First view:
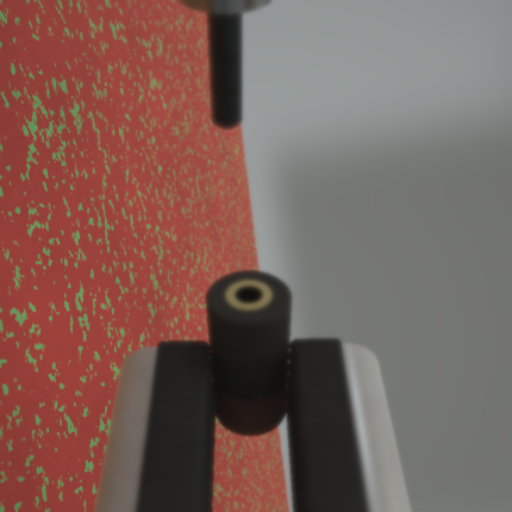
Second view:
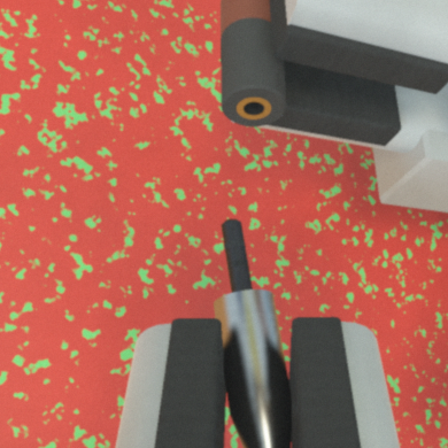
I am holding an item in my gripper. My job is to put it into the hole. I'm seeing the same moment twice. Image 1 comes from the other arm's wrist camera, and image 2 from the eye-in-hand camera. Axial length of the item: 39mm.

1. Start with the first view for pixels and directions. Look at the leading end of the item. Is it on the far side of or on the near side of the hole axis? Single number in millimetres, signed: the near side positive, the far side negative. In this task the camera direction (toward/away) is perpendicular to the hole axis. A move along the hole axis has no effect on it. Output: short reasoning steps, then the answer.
The first view: leading end at (227, 123), hole at (248, 294)
The second view: leading end at (230, 221), hole at (253, 108)
Let g be the gap along the axis, d the offset away from the first view's camera, and s the offset to the right in the first view
s ≈ -2.1 mm
In the first view it looks 19.7 mm out along the axis: 0.77 g + 0.64 d + 0.01 s = 19.7
In the second view it looks -4.5 mm across the axis (right is positive): -0.94 d + 0.34 s = -4.5
Solving: g = 22.3 mm, d = 4.0 mm
Final answer: -4.0

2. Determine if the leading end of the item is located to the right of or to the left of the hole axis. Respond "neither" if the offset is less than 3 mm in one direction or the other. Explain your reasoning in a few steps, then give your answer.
Leading end at (227, 123), hole at (248, 294)
Gap along the axis ≈ 22.2 mm
Pushed straight in, it lands at (233, 277)
Its miss has a component of 15.2 px left
Scale that way ≈ 7.23 px/mm
Offset = 15.2 / 7.23 = 2.1 mm
Final answer: neither

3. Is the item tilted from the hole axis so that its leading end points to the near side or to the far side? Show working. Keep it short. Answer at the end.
If it were straight, the item would be seen about 66° from end-on
It's seen about 58° from end-on
Its back end leans 66 - 58 = 8° to the near side, so its leading end points to the far side
Final answer: far side
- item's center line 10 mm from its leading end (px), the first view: (225, 33)
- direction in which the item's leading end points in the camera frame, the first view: [-0.03, 0.62, 0.79]
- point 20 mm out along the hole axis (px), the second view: (257, 207)
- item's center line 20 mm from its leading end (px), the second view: (249, 335)
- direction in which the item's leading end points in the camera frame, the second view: [-0.17, -0.94, 0.29]
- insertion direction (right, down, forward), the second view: [-0.03, -0.94, 0.33]
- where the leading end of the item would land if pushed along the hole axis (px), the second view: (229, 111)

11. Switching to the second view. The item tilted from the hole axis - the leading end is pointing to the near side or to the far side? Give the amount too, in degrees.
1° to the near side
